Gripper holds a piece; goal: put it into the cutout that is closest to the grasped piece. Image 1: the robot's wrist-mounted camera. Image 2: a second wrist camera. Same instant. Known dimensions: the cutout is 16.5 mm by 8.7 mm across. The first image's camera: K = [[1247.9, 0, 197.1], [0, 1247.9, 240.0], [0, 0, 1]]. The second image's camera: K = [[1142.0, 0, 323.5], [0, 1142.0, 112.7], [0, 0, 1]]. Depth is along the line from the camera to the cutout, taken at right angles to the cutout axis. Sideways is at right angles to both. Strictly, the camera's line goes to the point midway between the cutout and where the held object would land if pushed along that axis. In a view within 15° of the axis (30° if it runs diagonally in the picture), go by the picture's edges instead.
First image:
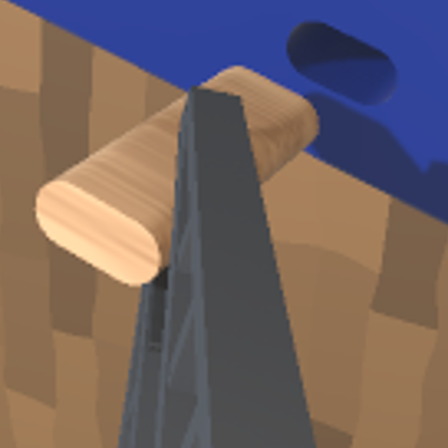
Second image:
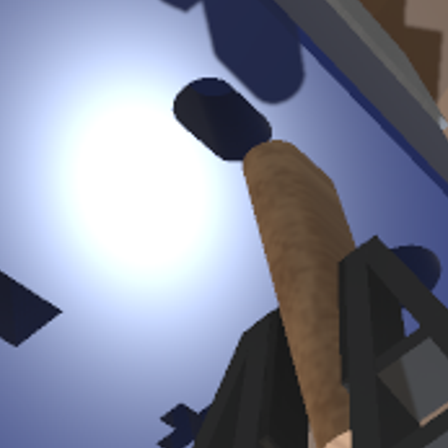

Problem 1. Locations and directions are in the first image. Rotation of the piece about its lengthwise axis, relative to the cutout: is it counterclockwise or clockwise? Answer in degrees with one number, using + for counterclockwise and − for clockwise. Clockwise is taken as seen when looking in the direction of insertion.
0
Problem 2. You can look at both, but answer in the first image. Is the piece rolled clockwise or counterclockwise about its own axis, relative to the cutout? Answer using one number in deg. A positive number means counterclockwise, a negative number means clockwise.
0
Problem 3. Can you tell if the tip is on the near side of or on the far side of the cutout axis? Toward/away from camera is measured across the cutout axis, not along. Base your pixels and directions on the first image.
far side
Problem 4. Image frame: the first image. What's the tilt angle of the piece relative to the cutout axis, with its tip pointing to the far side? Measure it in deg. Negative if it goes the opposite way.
3
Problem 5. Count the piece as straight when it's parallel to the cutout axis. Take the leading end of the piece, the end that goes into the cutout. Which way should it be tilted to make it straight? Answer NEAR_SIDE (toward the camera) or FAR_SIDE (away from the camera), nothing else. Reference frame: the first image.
NEAR_SIDE
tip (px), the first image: [266, 107]
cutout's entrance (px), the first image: [341, 63]
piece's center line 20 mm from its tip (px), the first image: [195, 159]
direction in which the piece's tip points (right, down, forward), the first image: [0.46, -0.39, 0.80]
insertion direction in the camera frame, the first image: [0.45, -0.47, 0.76]
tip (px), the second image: [289, 178]
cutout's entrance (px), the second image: [223, 121]
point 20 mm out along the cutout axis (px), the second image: [257, 216]
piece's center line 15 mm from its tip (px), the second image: [316, 264]
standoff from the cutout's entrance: 12 mm
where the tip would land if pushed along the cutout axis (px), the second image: [266, 122]
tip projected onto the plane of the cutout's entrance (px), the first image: [302, 73]
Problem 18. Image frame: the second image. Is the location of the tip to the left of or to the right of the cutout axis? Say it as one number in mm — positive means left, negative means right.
-5
